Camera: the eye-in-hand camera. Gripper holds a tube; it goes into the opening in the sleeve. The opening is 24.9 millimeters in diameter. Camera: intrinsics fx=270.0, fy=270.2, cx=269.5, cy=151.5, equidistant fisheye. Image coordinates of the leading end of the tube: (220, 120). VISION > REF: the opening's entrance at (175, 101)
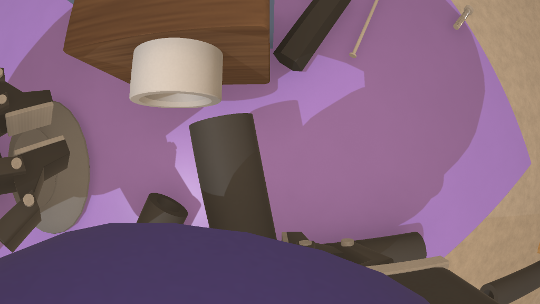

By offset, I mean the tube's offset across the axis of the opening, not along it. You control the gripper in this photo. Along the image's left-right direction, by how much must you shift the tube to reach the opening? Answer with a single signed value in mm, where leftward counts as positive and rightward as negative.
+17.8 mm
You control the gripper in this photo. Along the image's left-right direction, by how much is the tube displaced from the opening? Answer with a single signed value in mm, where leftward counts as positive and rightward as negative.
-17.8 mm
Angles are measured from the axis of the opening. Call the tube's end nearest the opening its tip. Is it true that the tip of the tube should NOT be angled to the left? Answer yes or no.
yes
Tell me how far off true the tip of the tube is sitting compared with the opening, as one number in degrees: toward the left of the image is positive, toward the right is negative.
11°
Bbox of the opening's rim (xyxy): [143, 94, 206, 106]
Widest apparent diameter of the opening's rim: 63 px
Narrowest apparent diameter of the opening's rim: 12 px
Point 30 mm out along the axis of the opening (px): (174, 178)
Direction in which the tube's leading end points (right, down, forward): [-0.19, -0.98, -0.01]
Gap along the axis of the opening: 7.9 mm
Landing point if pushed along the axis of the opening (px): (221, 100)
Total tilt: 11 degrees
